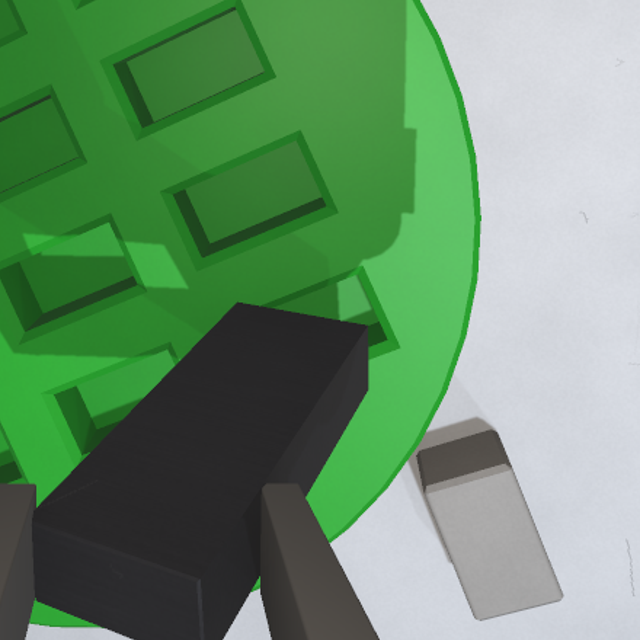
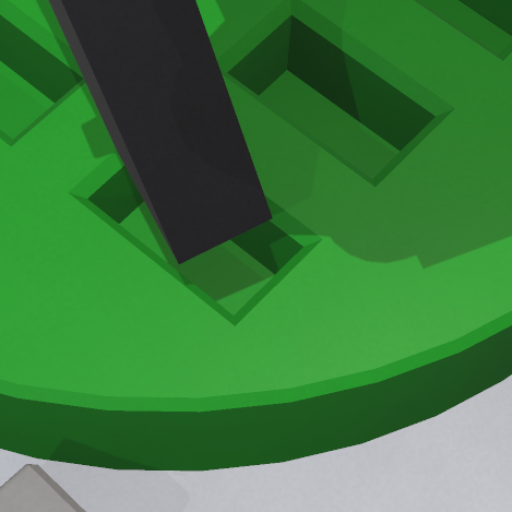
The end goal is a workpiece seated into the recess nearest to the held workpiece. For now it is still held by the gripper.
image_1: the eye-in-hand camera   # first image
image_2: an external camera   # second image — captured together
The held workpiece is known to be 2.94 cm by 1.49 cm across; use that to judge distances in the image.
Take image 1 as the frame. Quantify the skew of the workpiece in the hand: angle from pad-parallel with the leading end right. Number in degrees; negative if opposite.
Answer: 29

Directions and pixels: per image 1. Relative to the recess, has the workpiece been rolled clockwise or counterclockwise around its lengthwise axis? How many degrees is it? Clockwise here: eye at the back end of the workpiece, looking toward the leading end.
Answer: clockwise, 25°

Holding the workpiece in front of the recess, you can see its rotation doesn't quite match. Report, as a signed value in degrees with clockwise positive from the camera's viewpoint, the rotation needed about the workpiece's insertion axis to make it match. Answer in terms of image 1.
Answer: -25 degrees

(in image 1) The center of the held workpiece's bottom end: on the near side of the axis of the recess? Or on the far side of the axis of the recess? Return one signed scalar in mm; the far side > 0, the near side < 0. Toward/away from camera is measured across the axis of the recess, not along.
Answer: -0.1

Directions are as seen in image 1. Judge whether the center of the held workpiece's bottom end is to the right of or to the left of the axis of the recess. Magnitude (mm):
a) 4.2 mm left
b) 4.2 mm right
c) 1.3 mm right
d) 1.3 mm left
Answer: d

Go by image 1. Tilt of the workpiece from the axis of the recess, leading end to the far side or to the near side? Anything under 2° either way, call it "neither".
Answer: near side

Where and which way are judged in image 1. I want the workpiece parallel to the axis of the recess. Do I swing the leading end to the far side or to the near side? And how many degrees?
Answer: far side, 11°

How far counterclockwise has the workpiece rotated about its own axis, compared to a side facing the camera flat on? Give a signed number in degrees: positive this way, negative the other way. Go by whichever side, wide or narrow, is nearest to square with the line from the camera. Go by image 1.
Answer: 33
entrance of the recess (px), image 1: (308, 334)
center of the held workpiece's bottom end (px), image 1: (301, 343)
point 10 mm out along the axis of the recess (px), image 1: (307, 350)
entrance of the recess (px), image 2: (194, 215)
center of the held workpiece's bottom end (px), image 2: (191, 184)
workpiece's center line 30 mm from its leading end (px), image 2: (126, 24)
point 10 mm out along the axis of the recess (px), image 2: (193, 179)
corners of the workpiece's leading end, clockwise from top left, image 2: (117, 151), (202, 109), (273, 220), (179, 266)
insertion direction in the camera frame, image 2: [0.00, 0.42, 0.91]
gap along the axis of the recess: 6.7 mm
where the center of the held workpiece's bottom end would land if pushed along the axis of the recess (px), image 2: (192, 208)
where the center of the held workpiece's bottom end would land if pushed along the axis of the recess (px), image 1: (302, 333)
